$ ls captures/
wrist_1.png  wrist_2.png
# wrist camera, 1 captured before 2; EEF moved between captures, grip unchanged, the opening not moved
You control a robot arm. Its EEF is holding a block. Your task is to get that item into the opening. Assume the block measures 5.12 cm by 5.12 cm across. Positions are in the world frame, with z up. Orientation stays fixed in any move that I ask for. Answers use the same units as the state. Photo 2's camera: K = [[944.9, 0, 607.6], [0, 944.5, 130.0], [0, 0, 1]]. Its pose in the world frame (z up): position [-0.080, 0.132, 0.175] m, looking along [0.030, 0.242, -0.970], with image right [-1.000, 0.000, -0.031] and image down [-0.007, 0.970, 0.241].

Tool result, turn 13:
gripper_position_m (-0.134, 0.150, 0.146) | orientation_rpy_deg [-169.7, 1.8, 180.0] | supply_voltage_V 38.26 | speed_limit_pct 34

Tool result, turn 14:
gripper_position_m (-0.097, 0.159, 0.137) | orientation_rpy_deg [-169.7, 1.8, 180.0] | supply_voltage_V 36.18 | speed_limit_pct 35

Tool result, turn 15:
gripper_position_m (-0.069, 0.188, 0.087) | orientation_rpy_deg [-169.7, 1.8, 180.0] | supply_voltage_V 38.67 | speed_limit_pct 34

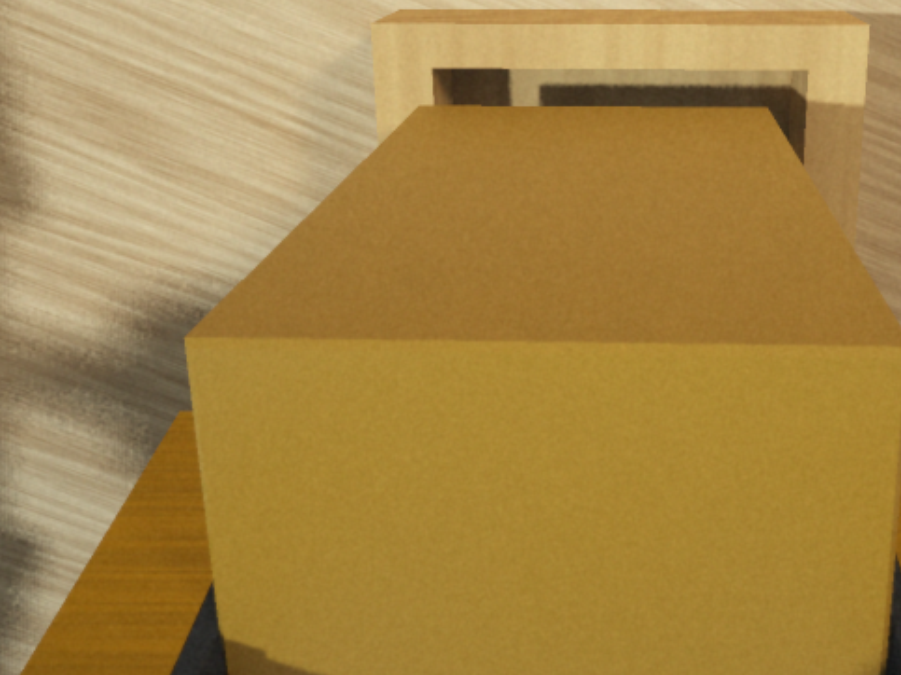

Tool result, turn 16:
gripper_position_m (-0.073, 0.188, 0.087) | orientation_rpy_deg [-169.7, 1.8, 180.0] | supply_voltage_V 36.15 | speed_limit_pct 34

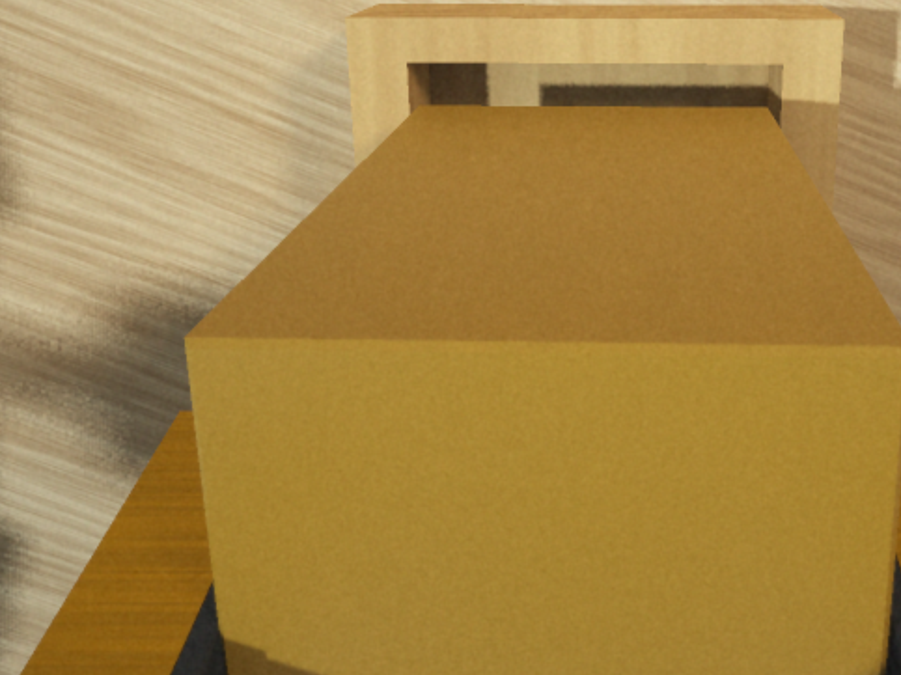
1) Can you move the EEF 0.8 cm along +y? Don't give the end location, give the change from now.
(0.000, 0.008, 0.000)

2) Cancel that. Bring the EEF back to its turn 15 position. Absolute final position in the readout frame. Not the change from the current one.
(-0.069, 0.188, 0.087)
